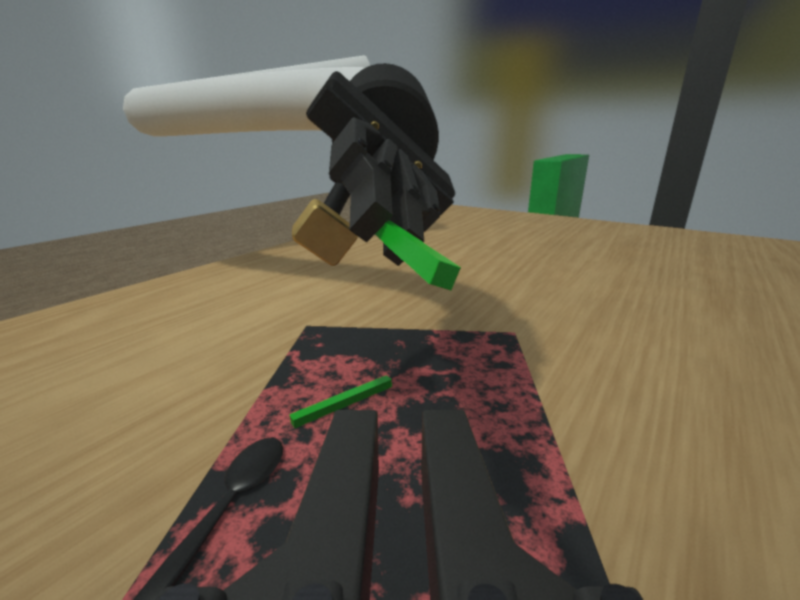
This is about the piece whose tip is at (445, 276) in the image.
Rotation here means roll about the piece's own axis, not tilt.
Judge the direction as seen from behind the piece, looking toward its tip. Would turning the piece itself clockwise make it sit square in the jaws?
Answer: no
